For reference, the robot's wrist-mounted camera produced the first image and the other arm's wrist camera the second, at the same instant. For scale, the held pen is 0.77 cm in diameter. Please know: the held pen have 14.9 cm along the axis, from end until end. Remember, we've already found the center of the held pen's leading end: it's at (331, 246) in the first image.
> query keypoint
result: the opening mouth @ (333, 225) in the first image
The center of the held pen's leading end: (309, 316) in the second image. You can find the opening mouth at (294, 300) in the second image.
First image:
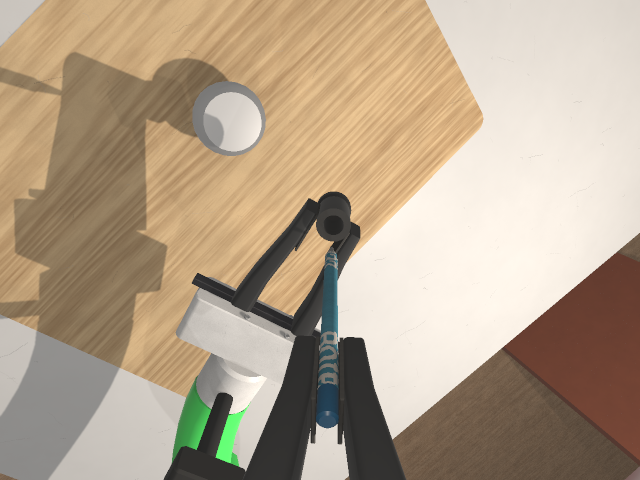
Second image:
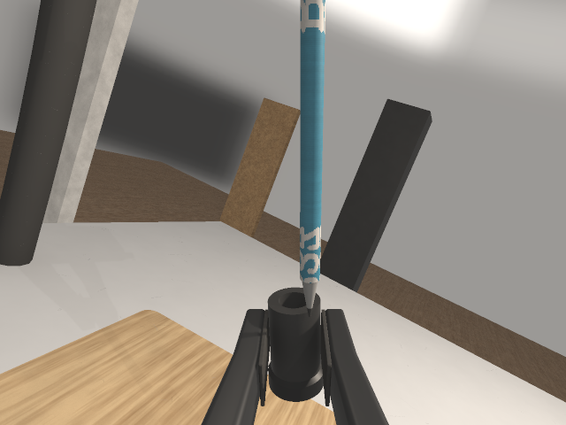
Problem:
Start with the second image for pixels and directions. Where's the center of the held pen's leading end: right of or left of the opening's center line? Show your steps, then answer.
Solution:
Leading end at (309, 316), opening at (294, 300)
Gap along the axis ≈ 0.2 mm
Pushed straight in, it lands at (309, 316)
Its miss has a component of 15.1 px right
Scale that way ≈ 2.38 px/mm
Offset = 15.1 / 2.38 = 6.3 mm
So: right
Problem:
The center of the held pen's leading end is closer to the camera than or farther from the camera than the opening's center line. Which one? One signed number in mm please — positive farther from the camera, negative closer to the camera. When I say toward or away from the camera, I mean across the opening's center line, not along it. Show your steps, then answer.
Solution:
The second image: leading end at (309, 316), opening at (294, 300)
The first image: leading end at (331, 246), opening at (333, 225)
Let g be the gap along the axis, d the offset away from the second image's camera, and s the offset to the right in the second image
s ≈ 6.3 mm
In the second image it looks -6.6 mm out along the axis: 0.87 g + 0.5 d - 0.01 s = -6.6
In the first image it looks 14.1 mm out along the axis: 0.31 g - 0.83 d + 0.47 s = 14.1
Solving: g = 0.2 mm, d = -13.4 mm
So: -13.4
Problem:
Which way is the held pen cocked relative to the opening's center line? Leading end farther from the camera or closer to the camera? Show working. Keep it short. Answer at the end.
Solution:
Leading end at (309, 316)
50 mm back along its center line: (310, 196)
If it were straight, that would be at (307, 195)
The difference has a component of 1.1 px closer to the camera
At about 0.65 px/mm, that's 1.1 / 0.65 = 1.7 mm
Its rear end leans asin(1.7 / 50) = 2° that way, so its leading end points farther from the camera
So: farther
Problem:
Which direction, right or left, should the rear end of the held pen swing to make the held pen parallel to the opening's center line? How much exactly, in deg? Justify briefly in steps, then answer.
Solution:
Leading end at (309, 316)
50 mm back along its center line: (310, 196)
If it were straight, that would be at (307, 195)
The difference has a component of 3.1 px right
At about 2.78 px/mm, that's 3.1 / 2.78 = 1.1 mm
Its rear end leans asin(1.1 / 50) = 1° that way, so its leading end points left
So: left, 1°
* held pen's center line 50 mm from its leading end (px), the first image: (330, 281)
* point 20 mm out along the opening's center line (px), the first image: (333, 235)
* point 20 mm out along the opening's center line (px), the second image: (292, 257)
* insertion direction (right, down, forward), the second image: [0.03, 0.96, 0.29]
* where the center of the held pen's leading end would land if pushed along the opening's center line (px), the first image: (331, 246)
